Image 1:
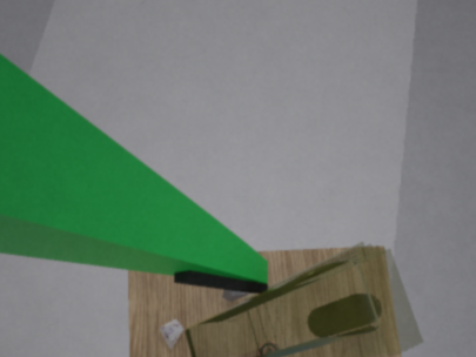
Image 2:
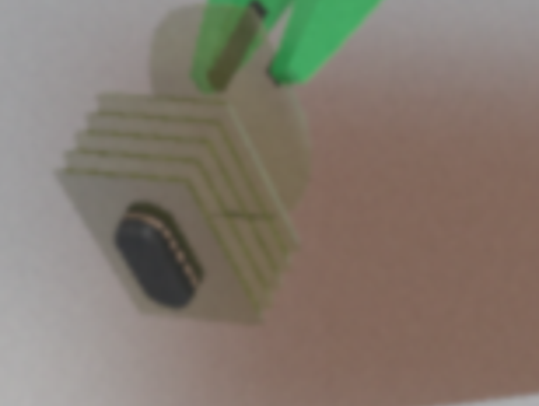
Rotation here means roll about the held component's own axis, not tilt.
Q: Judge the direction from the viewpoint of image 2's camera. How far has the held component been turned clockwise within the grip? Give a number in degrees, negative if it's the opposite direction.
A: 16.7
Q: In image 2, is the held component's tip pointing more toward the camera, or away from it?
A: Toward
